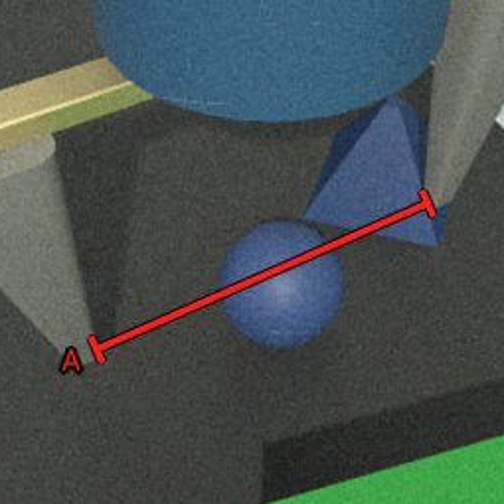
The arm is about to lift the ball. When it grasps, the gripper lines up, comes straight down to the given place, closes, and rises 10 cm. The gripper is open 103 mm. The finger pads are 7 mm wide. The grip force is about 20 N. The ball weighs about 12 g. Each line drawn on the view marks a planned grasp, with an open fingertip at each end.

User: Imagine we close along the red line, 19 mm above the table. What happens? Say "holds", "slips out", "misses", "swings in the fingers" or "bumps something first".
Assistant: holds
